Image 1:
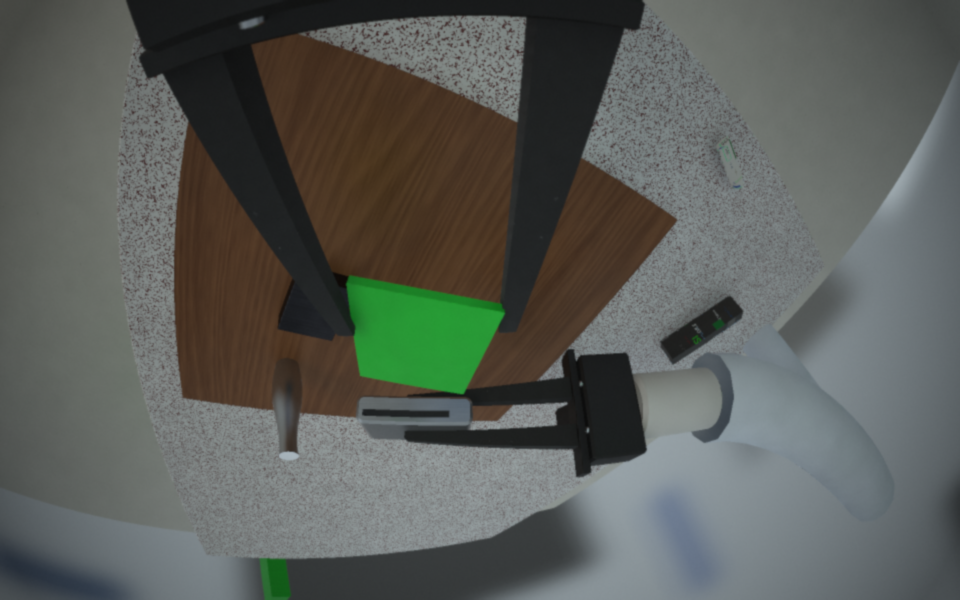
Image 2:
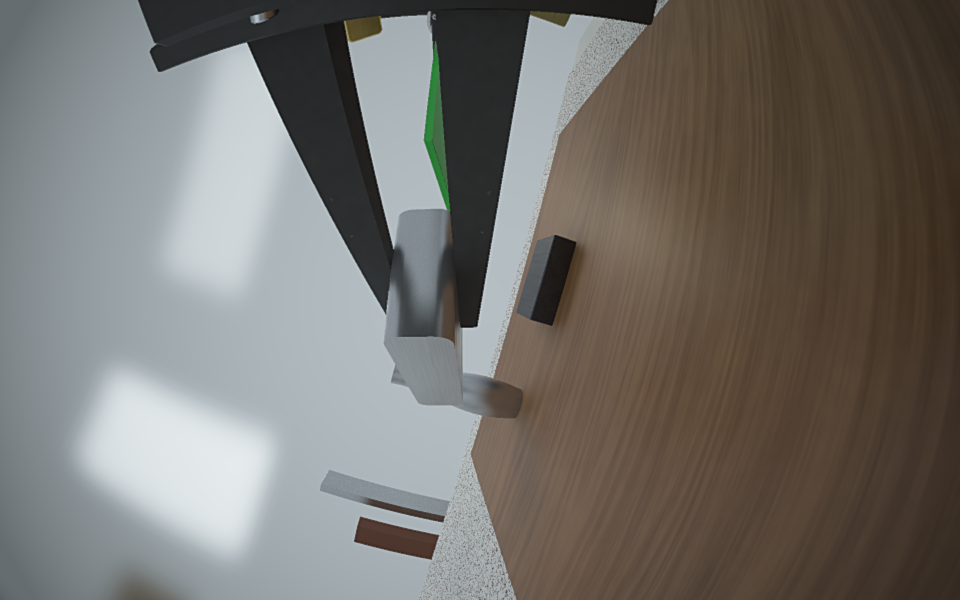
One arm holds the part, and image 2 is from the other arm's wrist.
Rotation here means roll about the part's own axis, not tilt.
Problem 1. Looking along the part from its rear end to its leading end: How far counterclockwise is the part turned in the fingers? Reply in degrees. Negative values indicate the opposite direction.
-7
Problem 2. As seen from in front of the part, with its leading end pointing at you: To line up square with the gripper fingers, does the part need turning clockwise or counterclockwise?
clockwise
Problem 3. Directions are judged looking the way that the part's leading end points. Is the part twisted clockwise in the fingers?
yes
